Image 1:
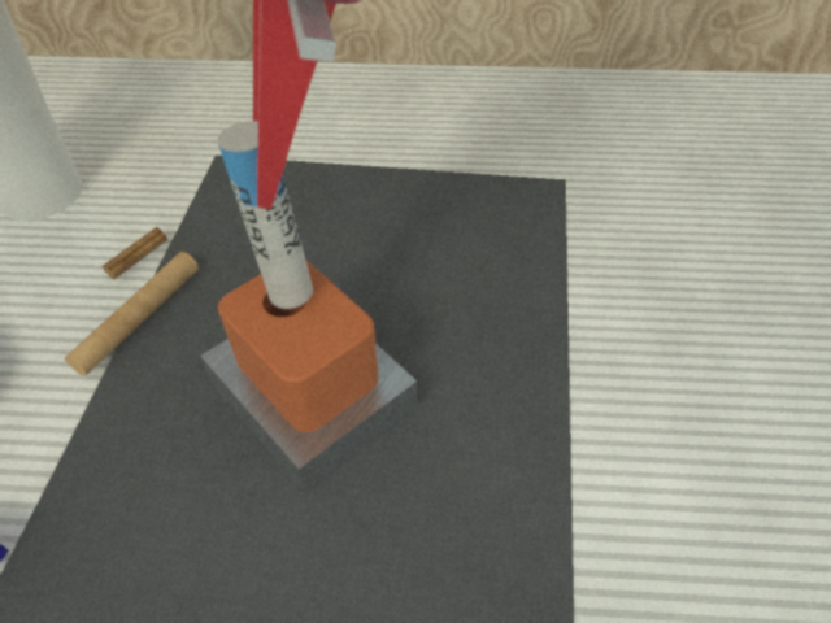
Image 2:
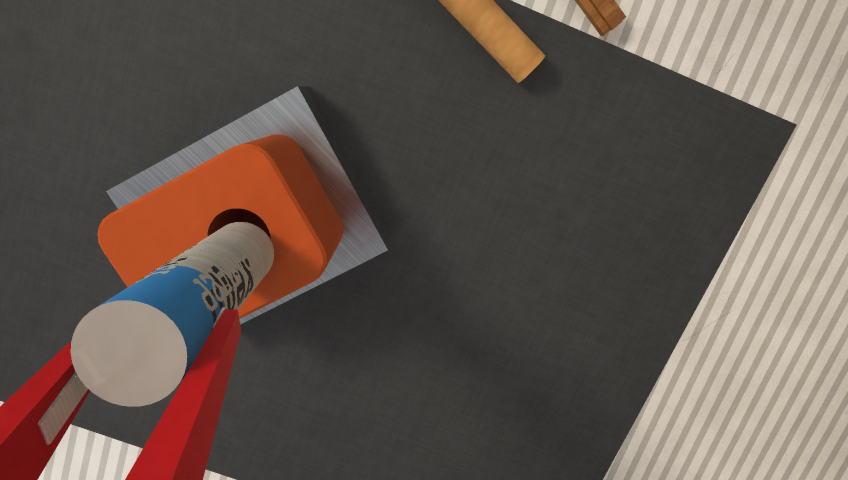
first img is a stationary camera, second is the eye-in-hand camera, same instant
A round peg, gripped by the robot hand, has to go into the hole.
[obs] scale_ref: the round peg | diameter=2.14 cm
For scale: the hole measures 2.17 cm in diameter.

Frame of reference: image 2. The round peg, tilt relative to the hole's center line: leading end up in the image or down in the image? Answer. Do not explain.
Down
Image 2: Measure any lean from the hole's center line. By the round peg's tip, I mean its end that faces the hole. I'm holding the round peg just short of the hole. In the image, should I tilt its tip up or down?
Up
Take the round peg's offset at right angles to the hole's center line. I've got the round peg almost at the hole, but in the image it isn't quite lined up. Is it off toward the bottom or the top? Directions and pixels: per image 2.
bottom
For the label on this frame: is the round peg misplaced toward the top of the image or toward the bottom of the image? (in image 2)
Bottom
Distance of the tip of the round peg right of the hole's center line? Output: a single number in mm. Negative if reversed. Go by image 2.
2
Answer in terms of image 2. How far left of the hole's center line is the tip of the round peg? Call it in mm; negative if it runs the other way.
-2
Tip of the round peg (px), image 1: (291, 292)
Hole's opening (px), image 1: (284, 300)
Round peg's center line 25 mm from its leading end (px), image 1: (279, 254)
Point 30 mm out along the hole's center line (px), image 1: (274, 257)
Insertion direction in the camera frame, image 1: [0.01, 0.65, 0.76]
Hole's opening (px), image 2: (239, 239)
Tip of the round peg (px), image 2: (242, 253)
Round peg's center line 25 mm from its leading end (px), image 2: (221, 271)
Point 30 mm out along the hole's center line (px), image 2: (208, 264)
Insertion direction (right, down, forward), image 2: [0.00, -0.25, 0.97]
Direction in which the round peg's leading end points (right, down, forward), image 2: [-0.06, -0.19, 0.98]
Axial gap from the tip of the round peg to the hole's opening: 3 mm
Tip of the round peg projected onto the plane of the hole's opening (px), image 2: (244, 250)
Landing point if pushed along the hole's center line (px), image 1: (292, 296)
